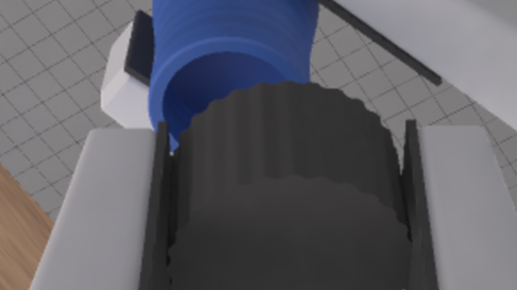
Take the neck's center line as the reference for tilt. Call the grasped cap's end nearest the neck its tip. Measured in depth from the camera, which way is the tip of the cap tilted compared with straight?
Toward the camera
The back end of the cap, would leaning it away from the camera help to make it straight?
No
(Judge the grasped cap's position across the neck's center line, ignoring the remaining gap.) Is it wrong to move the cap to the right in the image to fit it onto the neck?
Yes
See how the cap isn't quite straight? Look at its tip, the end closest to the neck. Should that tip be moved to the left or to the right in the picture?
Right
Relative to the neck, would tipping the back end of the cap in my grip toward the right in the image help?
No
